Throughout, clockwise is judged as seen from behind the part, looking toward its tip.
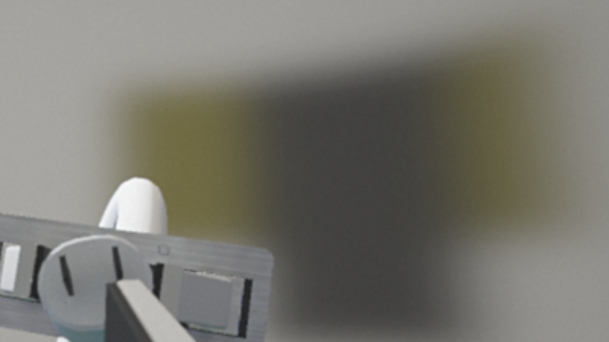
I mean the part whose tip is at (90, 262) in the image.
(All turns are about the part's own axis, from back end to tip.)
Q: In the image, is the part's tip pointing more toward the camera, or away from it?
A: Toward
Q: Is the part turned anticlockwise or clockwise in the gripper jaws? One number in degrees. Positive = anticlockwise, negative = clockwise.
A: -19.4
